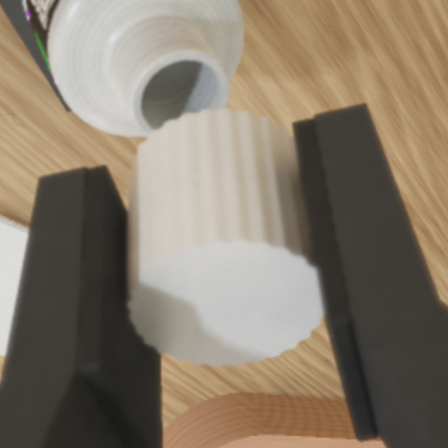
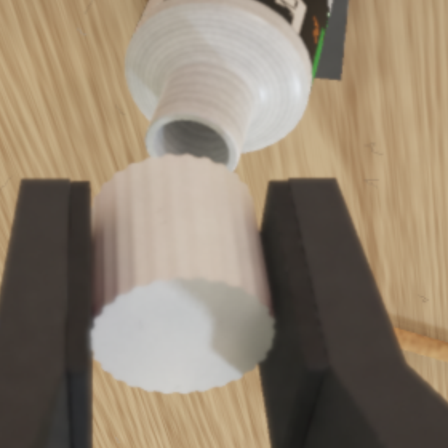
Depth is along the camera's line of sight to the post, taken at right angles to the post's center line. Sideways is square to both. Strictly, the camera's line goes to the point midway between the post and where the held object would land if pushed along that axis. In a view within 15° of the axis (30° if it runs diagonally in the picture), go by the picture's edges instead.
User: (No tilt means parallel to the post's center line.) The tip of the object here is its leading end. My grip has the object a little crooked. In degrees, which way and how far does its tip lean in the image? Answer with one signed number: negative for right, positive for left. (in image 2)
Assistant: 16°
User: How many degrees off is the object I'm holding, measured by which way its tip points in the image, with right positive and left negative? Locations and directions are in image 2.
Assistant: -16°
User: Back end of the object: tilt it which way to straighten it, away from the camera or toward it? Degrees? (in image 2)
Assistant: Away from the camera, 8°
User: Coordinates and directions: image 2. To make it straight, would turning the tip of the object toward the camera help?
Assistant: Yes
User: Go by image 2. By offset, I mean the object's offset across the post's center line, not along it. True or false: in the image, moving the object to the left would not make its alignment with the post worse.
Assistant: True
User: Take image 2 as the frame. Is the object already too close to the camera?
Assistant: Yes
